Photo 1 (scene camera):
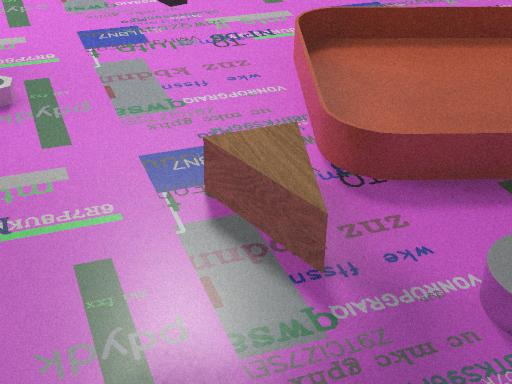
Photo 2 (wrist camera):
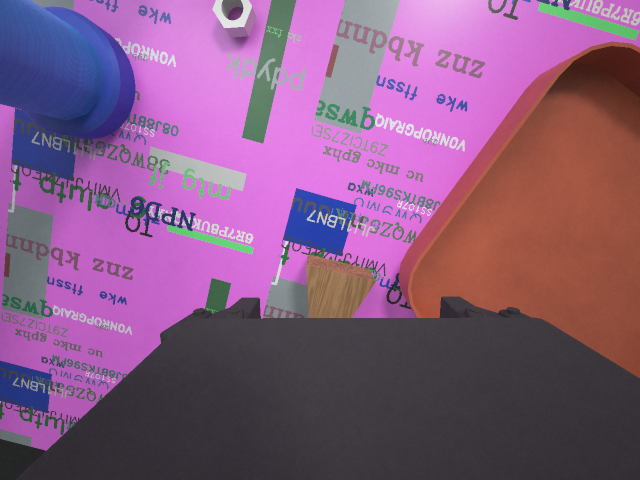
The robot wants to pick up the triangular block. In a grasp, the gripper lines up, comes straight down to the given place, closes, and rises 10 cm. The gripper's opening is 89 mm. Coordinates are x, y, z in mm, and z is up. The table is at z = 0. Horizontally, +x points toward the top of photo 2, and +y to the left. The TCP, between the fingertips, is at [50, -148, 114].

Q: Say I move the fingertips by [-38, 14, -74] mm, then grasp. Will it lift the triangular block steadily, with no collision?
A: No

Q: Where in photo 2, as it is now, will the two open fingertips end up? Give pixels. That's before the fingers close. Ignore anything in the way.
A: [267, 320] and [381, 319]

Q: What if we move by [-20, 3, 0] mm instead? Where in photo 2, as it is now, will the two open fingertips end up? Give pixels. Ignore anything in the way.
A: [256, 354] and [430, 354]

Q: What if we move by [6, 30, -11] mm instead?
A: [211, 297] and [376, 296]
